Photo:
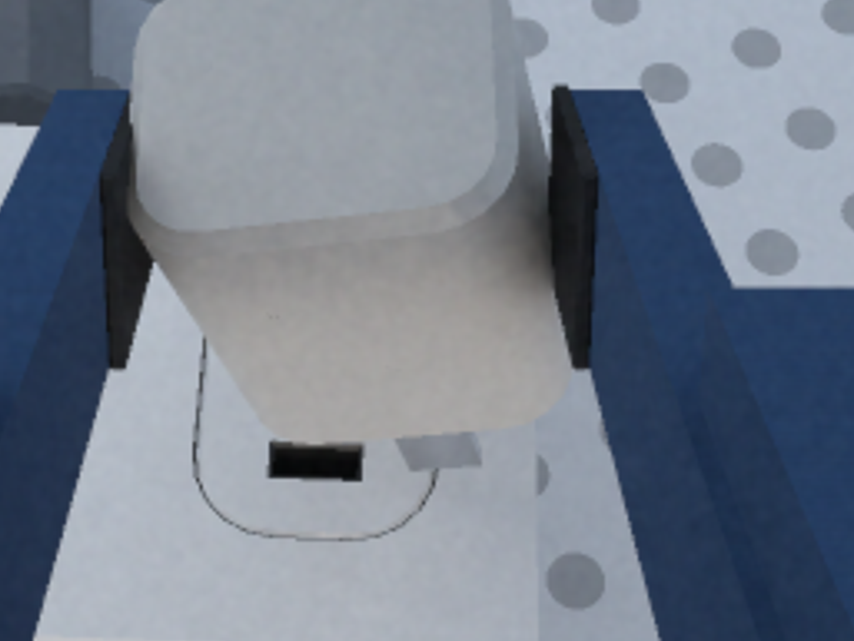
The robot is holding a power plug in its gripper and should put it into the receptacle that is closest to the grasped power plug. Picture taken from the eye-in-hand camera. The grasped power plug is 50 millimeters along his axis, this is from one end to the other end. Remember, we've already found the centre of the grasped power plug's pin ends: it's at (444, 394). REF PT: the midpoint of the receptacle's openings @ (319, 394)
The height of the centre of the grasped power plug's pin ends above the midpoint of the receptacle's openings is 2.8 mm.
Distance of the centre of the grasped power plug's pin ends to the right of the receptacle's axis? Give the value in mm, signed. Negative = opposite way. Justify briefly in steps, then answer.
Bottom at (444, 394), receptacle at (319, 394)
Gap along the axis ≈ 2.8 mm
Pushed straight in, it lands at (443, 407)
Its miss has a component of 124.5 px right
Scale that way ≈ 11.15 px/mm
Offset = 124.5 / 11.15 = 11.2 mm
So: 11.2
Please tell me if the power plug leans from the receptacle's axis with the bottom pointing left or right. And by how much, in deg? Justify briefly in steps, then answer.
Bottom at (444, 394)
50 mm back along its center line: (314, 88)
If it were straight, that would be at (477, 74)
The difference has a component of 162.3 px left
At about 15.3 px/mm, that's 162.3 / 15.3 = 10.6 mm
Its top leans asin(10.6 / 50) = 12° that way, so its bottom points right
So: Right, 12°
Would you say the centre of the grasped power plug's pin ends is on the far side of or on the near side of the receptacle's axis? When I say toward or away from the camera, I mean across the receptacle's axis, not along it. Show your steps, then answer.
Bottom at (444, 394), receptacle at (319, 394)
Gap along the axis ≈ 2.8 mm
Pushed straight in, it lands at (443, 407)
Its miss has a component of 8.5 px to the near side
Scale that way ≈ 10.25 px/mm
Offset = 8.5 / 10.25 = 0.8 mm
So: Near side
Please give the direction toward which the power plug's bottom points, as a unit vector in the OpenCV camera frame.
[0.21, 0.51, 0.83]
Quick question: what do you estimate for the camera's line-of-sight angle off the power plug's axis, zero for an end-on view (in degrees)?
26°
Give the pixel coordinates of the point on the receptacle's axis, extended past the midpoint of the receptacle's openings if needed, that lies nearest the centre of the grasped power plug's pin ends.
(318, 381)
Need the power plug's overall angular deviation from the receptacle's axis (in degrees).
12°
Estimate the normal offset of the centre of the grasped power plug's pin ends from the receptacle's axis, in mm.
11.2 mm
